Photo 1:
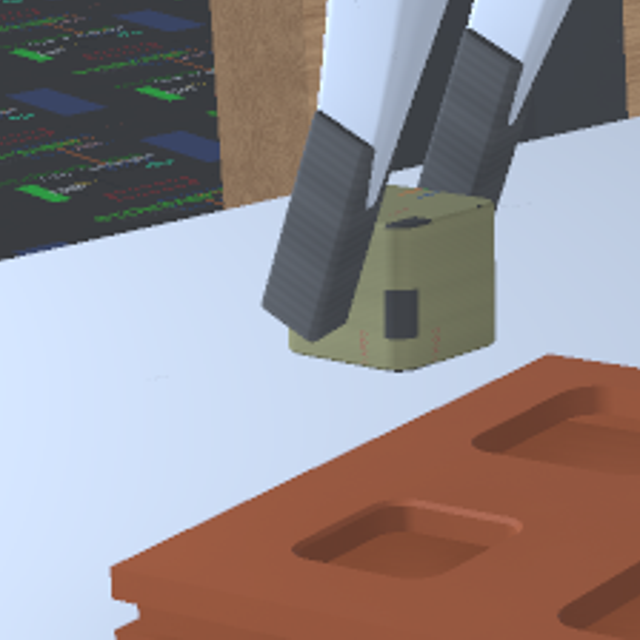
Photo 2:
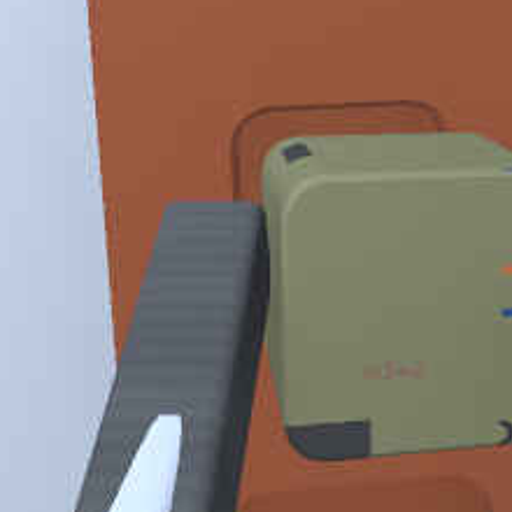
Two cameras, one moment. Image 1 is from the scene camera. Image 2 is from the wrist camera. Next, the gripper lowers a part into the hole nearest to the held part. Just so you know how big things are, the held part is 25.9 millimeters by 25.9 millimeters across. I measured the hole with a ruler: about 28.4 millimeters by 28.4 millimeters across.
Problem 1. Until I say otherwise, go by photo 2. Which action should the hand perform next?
Swing the part's rear end 4 degrees left, pivoting on its leading end. Twist it 2 degrees counterclockwise, as seen from its rear end. Move the part 1.8 mm left and 2.2 mm toward the bottom of the picture. Then guide it straight in.
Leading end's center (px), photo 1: (392, 347)
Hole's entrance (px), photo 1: (407, 537)
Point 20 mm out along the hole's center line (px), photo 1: (400, 419)
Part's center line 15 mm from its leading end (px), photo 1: (391, 256)
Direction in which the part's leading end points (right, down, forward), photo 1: [0.00, 1.00, 0.08]
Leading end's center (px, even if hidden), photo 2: (382, 250)
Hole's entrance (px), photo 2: (345, 212)
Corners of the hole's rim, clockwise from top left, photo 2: (234, 114), (444, 104), (449, 303), (246, 318)
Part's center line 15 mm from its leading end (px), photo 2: (411, 289)
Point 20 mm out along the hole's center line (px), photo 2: (357, 246)
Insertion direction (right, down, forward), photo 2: [-0.16, -0.16, 0.97]
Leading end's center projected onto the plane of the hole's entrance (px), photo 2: (358, 195)
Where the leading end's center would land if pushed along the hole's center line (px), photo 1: (403, 531)
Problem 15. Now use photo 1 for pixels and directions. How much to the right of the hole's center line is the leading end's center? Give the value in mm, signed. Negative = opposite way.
-0.6
